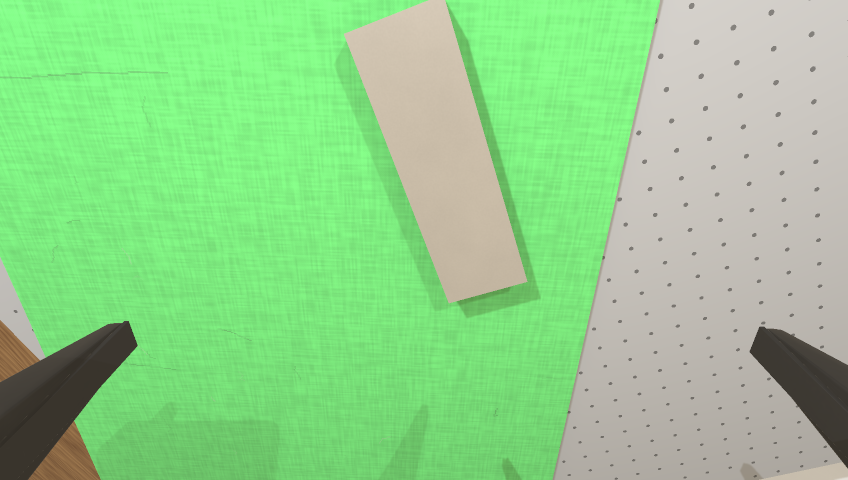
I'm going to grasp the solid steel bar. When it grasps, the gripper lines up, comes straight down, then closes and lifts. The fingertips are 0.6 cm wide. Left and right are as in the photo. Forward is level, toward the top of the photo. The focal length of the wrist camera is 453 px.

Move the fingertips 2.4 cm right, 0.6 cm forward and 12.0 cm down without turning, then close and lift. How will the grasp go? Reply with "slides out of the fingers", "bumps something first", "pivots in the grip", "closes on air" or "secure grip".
secure grip

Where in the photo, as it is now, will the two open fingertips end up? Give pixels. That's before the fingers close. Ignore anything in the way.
(363, 138) and (634, 137)

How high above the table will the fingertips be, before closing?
0.8 cm
